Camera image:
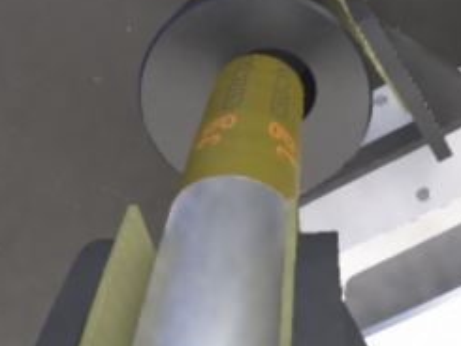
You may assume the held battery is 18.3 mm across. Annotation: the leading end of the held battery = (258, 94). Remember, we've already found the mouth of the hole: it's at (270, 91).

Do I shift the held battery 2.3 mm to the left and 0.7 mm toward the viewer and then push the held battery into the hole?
No. That move goes the wrong way. Swing the held battery's back end 6 degrees toward the viewer, pivoting on its tip. Shift the held battery 2.3 mm to the right and 0.7 mm toward the viewer. Then slide it straight in.
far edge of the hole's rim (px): (262, 131)
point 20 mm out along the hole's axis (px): (262, 137)
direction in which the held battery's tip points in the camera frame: [-0.01, -0.72, 0.69]
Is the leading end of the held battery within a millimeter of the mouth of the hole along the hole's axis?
yes
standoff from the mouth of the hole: 0.9 mm
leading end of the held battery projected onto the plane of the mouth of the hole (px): (258, 92)
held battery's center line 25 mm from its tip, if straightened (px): (244, 157)
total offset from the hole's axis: 2.4 mm
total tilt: 6 degrees
